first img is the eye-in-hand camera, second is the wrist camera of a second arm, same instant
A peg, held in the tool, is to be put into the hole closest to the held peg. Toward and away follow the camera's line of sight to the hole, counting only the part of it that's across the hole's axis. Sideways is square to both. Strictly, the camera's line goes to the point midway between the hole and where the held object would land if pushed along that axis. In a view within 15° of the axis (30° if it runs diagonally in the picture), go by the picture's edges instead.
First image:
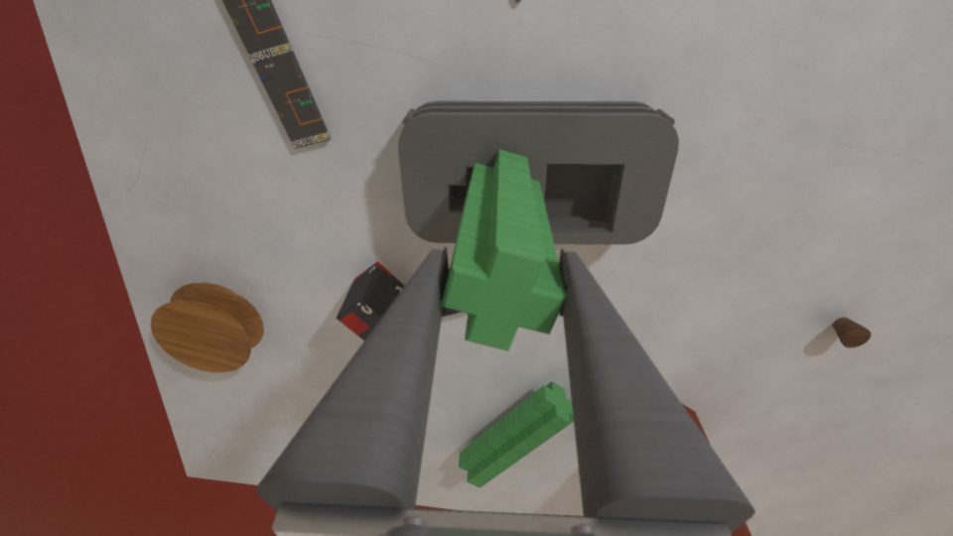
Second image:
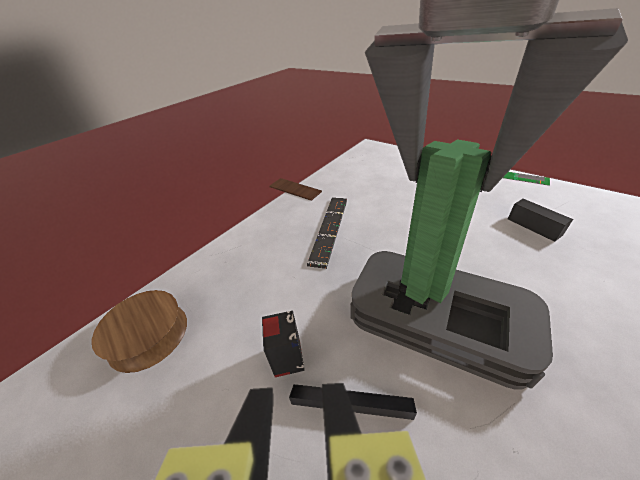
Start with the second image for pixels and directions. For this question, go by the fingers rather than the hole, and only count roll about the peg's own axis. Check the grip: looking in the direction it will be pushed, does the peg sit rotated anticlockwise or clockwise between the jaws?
It sits rotated clockwise between the jaws.
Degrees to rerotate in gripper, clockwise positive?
-16.1°
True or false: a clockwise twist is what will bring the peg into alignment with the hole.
False
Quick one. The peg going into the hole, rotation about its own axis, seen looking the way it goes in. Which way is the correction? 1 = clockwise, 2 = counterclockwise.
2
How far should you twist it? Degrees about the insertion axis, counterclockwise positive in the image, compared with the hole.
+15.9
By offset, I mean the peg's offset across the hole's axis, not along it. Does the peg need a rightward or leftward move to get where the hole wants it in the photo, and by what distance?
Leftward, 14.2 mm
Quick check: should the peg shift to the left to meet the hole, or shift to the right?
It should shift to the left.
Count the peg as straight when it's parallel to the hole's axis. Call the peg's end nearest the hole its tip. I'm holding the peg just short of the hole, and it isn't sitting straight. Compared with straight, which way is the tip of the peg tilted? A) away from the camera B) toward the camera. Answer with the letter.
B
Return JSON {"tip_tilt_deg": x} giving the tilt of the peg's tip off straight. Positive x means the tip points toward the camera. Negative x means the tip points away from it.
{"tip_tilt_deg": 5.2}
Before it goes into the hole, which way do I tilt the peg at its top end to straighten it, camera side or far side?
Camera side
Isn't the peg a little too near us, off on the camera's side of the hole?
No
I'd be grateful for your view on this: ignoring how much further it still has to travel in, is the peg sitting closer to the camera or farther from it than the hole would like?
farther
